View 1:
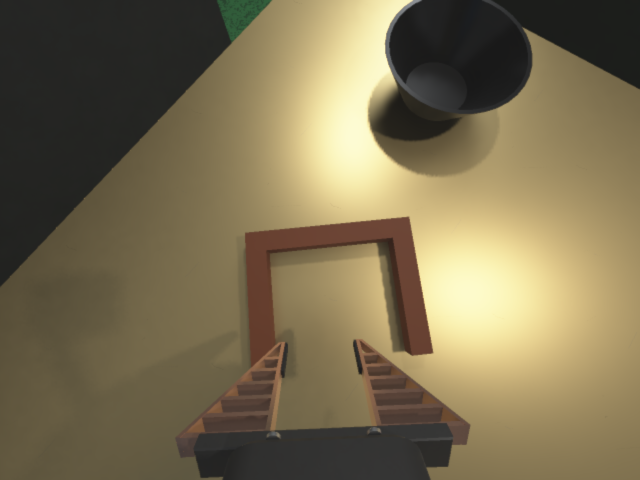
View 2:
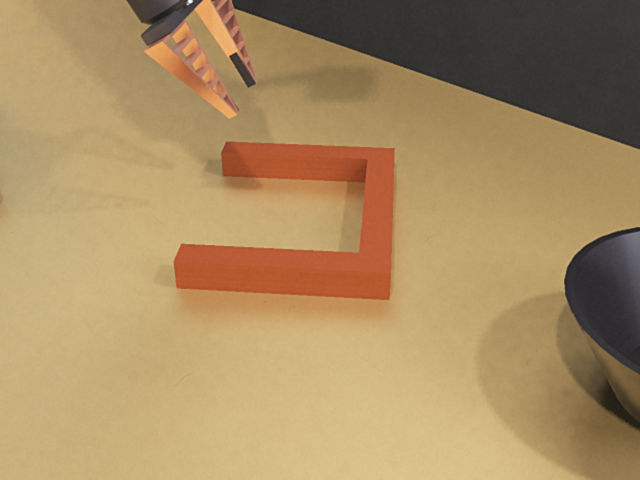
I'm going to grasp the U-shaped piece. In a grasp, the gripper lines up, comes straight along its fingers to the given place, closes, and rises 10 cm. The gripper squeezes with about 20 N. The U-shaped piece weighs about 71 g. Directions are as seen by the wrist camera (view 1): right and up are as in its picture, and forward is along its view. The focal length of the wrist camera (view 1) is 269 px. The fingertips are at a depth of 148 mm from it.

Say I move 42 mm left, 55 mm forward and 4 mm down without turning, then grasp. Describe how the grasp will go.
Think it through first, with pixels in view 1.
Open fingertips: [241, 322] and [289, 320]
Their height above the table: 12 mm
Way in: clear.
The fingers overlap it by 6 mm from their tips.
Width at the pads: 16 mm
Once gripped, the pads press on it about 5° from head-on.
Weight: about 71 g
Center of mass: [332, 272]
The pads can hold that.
Answer: It's held firmly, and lifts cleanly.

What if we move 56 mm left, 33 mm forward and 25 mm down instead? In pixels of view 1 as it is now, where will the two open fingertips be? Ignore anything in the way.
[210, 364] and [263, 362]

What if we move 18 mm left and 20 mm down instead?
[255, 381] and [320, 379]
